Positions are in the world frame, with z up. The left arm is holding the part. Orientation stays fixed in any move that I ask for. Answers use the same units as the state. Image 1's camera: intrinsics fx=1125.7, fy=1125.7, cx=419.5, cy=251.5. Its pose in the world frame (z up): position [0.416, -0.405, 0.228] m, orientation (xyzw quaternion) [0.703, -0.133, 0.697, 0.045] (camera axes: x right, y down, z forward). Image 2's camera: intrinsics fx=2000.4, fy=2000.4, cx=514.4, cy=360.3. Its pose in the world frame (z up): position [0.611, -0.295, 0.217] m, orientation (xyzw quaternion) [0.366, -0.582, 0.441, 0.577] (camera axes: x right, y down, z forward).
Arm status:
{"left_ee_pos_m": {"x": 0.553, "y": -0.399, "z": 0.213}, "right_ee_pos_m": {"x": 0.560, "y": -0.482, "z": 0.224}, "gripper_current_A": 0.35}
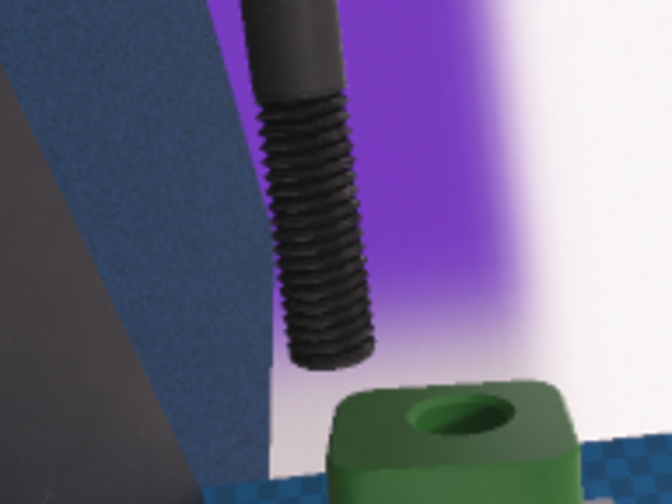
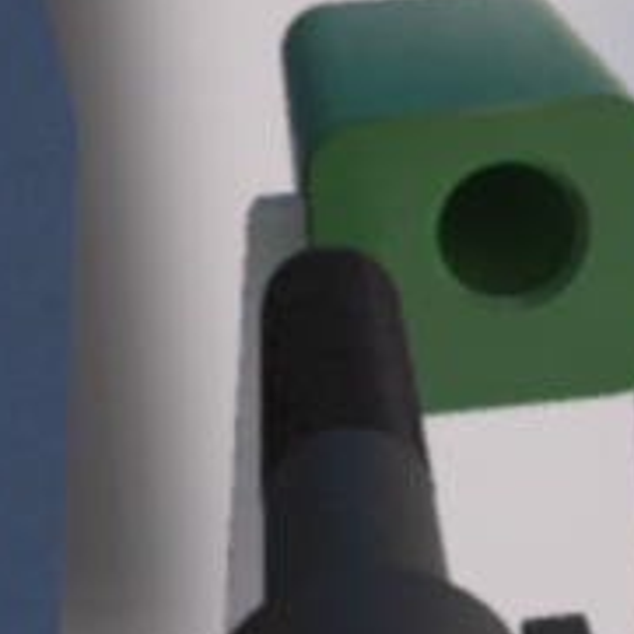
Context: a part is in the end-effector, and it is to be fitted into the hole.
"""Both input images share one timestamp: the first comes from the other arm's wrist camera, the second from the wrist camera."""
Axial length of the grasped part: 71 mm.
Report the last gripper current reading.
0.35 A
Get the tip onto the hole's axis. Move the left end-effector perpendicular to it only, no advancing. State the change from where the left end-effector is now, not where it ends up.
{"x": 0.002, "y": -0.001, "z": 0.017}
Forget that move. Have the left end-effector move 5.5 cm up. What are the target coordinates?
{"x": 0.553, "y": -0.399, "z": 0.268}
